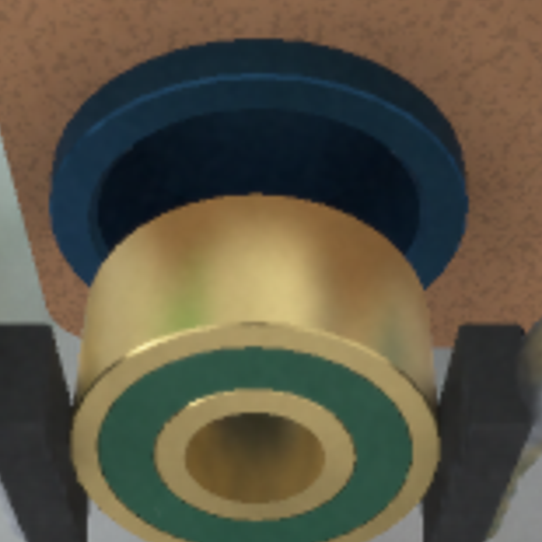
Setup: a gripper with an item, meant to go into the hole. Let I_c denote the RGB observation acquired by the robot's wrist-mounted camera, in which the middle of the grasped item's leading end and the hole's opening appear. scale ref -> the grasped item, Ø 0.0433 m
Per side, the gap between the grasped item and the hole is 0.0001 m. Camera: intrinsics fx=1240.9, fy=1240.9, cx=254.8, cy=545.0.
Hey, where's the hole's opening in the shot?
(258, 231)

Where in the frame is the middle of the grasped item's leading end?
(256, 334)

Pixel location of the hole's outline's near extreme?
(258, 115)

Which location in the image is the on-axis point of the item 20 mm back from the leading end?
(254, 455)

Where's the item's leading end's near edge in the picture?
(257, 194)

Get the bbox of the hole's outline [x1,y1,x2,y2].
[96, 116, 420, 321]

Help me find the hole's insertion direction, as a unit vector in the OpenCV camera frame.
[0.00, -0.92, 0.40]

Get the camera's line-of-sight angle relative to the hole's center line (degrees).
52°

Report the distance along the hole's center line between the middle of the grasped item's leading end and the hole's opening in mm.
19 mm

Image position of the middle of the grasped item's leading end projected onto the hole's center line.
(258, 348)

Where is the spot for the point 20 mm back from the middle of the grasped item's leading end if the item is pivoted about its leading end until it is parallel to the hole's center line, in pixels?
(257, 475)

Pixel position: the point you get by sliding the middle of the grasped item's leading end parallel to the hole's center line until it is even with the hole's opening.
(256, 215)

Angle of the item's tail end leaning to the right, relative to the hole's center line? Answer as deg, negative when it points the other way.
-1

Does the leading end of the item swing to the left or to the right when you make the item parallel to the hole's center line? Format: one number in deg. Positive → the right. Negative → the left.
-1

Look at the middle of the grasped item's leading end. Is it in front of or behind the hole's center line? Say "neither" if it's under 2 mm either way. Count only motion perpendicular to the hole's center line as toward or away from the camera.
in front

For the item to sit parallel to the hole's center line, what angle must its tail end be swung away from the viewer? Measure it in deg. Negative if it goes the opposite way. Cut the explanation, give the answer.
12

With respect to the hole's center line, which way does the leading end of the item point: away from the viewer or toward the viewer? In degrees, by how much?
away, 12°
